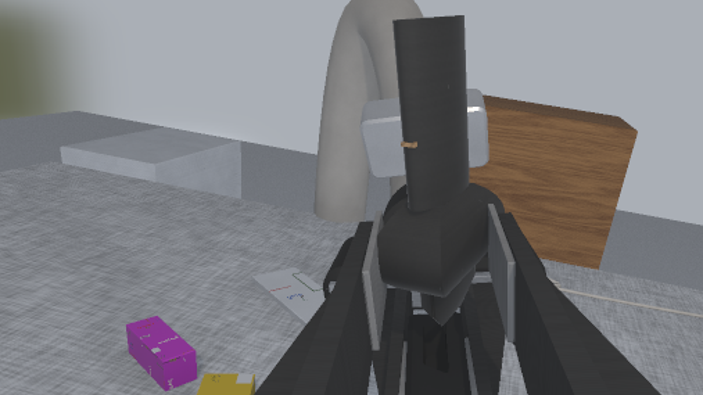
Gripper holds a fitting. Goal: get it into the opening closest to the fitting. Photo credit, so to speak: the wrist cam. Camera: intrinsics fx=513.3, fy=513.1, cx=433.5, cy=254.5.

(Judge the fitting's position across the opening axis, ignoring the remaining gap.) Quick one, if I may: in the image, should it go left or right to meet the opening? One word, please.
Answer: left
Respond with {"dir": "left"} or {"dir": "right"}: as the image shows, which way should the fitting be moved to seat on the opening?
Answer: {"dir": "left"}
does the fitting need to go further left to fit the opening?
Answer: yes
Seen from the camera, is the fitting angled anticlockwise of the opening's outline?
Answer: No
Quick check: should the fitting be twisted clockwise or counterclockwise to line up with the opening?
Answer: counterclockwise
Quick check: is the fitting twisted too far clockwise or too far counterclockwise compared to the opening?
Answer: clockwise
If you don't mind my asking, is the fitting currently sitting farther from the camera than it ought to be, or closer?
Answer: farther
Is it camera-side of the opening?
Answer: No.
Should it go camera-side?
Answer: Yes.
